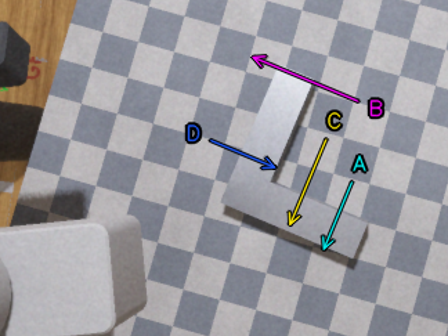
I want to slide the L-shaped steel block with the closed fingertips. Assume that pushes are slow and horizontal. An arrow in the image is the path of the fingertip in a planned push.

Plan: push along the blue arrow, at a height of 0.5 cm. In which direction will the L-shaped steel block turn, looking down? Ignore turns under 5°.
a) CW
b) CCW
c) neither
c
